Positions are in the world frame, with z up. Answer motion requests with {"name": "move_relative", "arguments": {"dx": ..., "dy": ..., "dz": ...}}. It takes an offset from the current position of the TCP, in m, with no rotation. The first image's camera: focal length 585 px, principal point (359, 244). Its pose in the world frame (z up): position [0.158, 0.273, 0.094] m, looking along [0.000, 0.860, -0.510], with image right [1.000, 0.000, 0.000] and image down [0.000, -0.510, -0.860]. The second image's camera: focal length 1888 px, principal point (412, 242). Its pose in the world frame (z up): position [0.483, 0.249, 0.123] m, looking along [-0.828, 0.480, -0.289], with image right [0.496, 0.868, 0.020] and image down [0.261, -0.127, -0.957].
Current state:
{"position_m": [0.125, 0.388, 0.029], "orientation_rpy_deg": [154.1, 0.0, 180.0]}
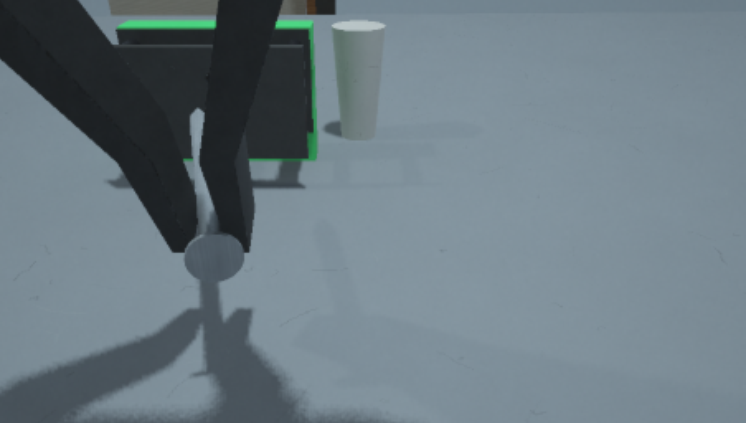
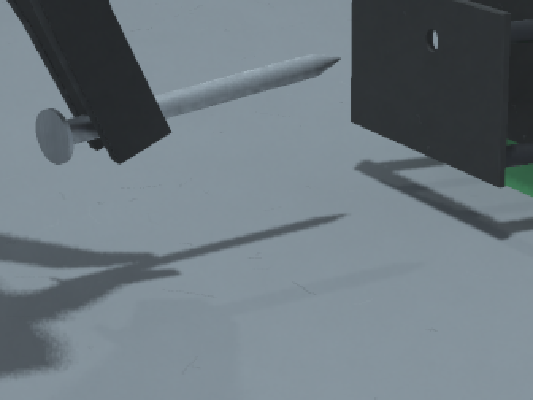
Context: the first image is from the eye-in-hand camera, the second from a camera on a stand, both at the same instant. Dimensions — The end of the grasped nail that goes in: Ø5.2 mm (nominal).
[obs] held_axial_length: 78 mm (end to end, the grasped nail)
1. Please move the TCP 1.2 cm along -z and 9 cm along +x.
{"name": "move_relative", "arguments": {"dx": 0.090, "dy": 0.000, "dz": -0.012}}

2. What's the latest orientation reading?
[154.1, 0.0, 180.0]

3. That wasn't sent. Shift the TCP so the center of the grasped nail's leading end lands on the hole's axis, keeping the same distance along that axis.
{"name": "move_relative", "arguments": {"dx": 0.000, "dy": 0.000, "dz": 0.002}}
